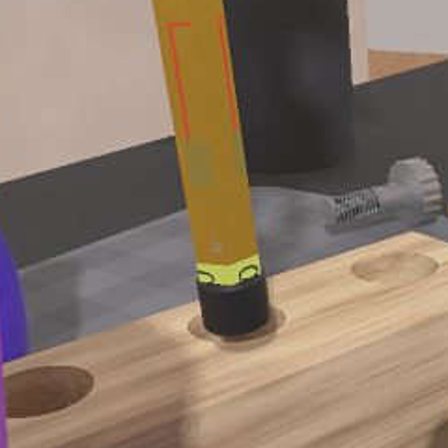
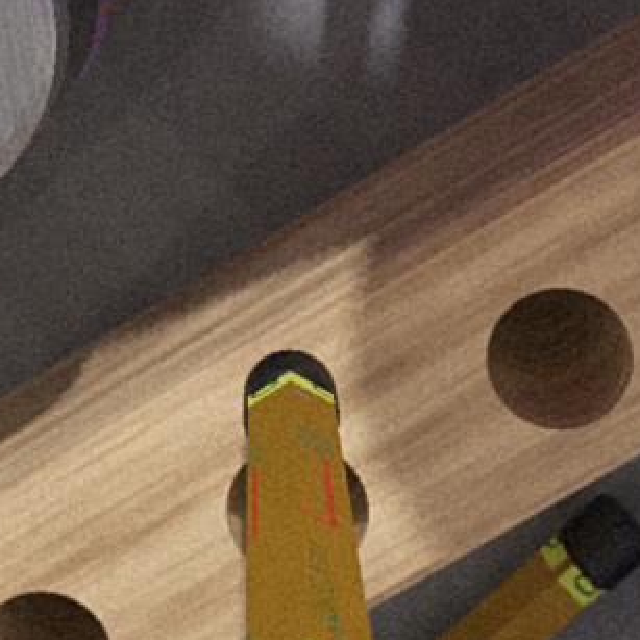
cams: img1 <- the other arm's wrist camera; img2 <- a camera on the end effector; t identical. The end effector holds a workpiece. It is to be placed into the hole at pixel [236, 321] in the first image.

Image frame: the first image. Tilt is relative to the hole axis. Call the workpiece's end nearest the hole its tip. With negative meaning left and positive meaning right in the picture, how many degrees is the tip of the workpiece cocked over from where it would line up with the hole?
3°

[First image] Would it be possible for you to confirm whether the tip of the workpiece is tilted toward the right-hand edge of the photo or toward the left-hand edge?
It is tilted toward the right-hand edge.

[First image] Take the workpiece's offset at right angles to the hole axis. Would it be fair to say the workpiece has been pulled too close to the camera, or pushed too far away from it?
pulled

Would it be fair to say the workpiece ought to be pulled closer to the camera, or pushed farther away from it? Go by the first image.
pushed

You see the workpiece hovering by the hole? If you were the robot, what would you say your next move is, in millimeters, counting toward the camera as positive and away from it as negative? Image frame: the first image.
-17.3 mm

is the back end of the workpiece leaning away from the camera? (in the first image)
no

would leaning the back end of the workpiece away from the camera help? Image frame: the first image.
yes

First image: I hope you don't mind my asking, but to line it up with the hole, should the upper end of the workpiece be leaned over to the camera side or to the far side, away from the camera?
Far side
